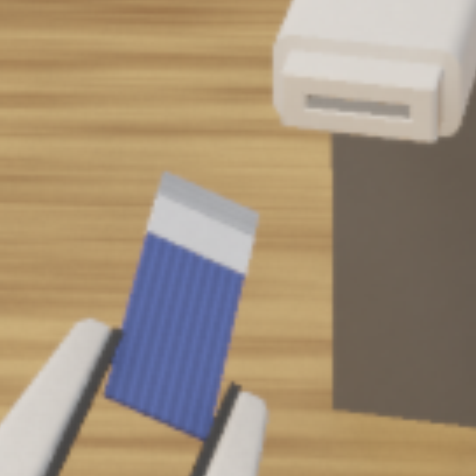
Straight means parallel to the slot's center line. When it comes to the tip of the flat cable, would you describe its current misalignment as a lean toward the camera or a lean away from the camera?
Toward
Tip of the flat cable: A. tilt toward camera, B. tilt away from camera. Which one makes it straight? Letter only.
B
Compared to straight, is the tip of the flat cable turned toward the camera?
Yes
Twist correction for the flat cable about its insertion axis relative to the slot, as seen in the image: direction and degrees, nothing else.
counterclockwise 26°
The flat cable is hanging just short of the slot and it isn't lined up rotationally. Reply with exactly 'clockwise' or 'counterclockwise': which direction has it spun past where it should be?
clockwise
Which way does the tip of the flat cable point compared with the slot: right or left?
Left
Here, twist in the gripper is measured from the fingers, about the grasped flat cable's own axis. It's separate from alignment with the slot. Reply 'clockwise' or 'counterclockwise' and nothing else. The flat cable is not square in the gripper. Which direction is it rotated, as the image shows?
clockwise
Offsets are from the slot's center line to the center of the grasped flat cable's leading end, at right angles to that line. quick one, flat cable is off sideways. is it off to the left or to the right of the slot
to the left
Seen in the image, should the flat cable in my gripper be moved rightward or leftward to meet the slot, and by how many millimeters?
Rightward, 11.7 mm
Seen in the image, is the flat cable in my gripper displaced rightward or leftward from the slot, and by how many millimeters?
Leftward, 11.7 mm
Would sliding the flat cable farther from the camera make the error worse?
Yes
